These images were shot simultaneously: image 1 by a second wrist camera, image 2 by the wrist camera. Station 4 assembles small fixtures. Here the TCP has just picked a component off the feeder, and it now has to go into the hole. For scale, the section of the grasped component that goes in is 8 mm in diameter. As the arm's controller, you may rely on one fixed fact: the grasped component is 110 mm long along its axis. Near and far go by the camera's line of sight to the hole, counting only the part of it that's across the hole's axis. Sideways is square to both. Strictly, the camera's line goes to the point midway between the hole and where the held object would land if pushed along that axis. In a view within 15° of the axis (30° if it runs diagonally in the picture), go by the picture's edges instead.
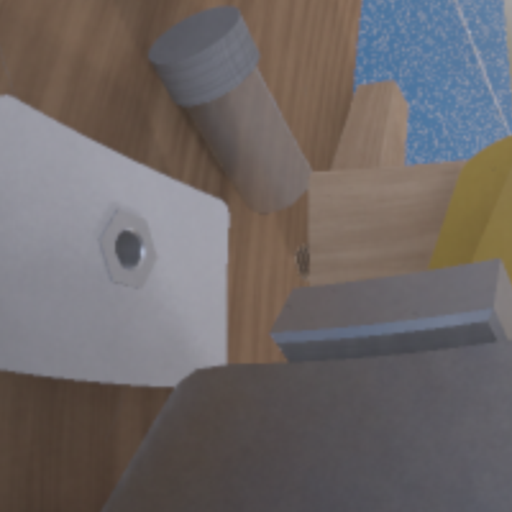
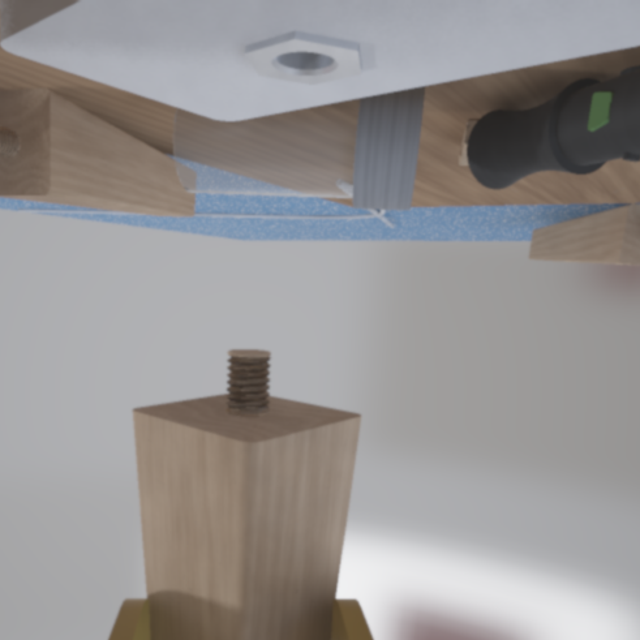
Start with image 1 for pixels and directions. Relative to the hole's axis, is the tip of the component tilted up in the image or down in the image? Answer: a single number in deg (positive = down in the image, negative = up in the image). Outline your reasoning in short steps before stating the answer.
Tip at (304, 262)
20 mm back along its center line: (389, 256)
If it were straight, that would be at (390, 258)
The difference has a component of 2.6 px up in the image
At about 4.98 px/mm, that's 2.6 / 4.98 = 0.5 mm
Its rear end leans asin(0.5 / 20) = 1° that way, so its tip points down in the image
Answer: 1
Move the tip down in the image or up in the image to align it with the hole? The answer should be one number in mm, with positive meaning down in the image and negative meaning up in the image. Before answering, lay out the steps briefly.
Tip at (304, 262), hole at (130, 249)
Gap along the axis ≈ 46.1 mm
Pushed straight in, it lands at (145, 262)
Its miss has a component of 12.8 px down in the image
Scale that way ≈ 4.17 px/mm
Offset = 12.8 / 4.17 = 3.1 mm
Answer: -3.1
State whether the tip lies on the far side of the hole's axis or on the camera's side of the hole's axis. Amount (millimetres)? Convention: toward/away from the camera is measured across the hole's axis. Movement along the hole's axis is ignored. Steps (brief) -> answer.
Image 1: tip at (304, 262), hole at (130, 249)
Image 2: tip at (249, 351), hole at (304, 64)
Let g be the gap along the axis, d the offset away from image 1's camera, and s the offset downward in image 1
s ≈ 3.1 mm
In image 1 it looks 36.2 mm out along the axis: 0.7 g + 0.71 d - 0.01 s = 36.2
In image 2 it looks 44.4 mm out along the axis: 0.95 g + 0.24 d - 0.2 s = 44.4
Solving: g = 45.9 mm, d = 5.7 mm
Answer: Far side, 5.7 mm
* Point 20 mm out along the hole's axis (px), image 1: (192, 250)
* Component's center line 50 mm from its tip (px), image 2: (241, 612)
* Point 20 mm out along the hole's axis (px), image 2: (294, 196)
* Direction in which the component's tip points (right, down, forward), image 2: [0.03, -0.98, -0.18]
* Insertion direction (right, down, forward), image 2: [0.07, -0.98, -0.19]
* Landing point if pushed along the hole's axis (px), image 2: (268, 67)
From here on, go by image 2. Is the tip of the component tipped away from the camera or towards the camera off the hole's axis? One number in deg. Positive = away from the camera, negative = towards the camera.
0
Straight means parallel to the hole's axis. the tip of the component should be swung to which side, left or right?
right
